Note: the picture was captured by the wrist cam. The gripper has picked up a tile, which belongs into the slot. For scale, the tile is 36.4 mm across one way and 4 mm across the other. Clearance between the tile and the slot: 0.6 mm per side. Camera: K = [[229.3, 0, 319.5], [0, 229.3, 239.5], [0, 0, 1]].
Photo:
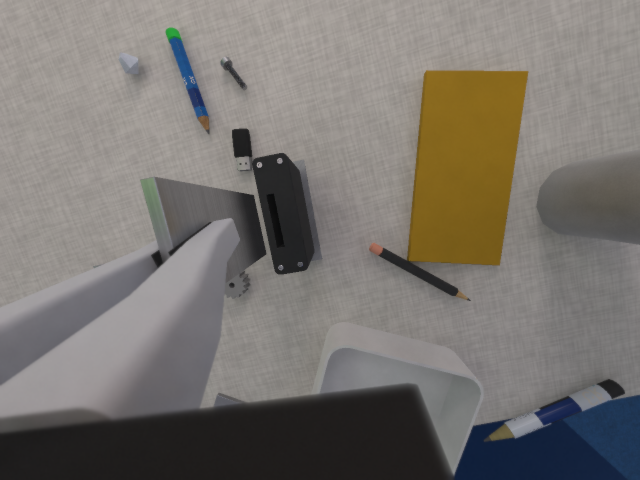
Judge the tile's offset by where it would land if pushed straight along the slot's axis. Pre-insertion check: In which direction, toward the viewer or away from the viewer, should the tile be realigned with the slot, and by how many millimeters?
Toward the viewer, 6 mm

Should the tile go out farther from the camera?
No
